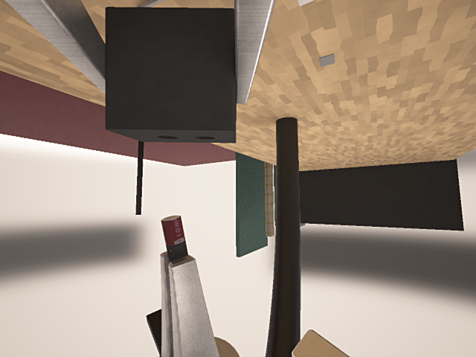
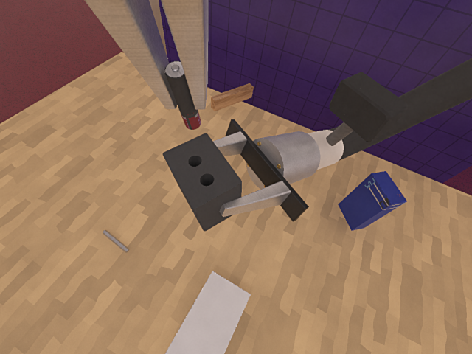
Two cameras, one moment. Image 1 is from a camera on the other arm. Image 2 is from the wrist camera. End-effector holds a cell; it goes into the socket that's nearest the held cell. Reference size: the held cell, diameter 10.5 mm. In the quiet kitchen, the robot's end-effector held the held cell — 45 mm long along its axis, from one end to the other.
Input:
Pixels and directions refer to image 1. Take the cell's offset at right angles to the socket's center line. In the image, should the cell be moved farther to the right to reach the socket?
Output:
No

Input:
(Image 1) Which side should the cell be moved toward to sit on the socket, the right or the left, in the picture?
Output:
left

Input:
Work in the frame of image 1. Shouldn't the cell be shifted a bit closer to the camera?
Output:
No

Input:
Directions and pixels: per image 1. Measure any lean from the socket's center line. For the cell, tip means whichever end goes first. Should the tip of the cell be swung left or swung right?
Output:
It should be swung right.

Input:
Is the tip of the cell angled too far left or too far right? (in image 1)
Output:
Too far left
